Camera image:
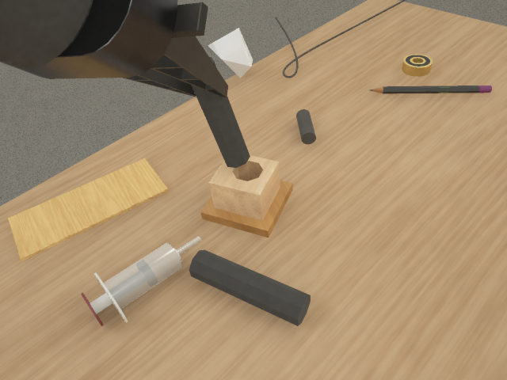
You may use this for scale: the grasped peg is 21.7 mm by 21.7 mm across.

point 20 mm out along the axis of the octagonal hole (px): (245, 152)
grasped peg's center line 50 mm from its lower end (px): (218, 112)

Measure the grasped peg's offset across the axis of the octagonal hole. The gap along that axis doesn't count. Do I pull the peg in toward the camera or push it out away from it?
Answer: Pull it in toward the camera, 10 mm.
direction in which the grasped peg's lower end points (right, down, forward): [0.27, 0.67, 0.69]

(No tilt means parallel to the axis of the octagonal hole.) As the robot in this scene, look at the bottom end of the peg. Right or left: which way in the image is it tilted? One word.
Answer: right

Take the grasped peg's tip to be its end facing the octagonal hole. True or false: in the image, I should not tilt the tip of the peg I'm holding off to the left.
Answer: False
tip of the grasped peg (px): (237, 158)
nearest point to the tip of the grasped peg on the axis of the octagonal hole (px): (247, 165)
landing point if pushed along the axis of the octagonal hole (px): (238, 164)
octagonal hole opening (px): (247, 170)
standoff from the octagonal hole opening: 6 mm
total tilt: 11.3 degrees
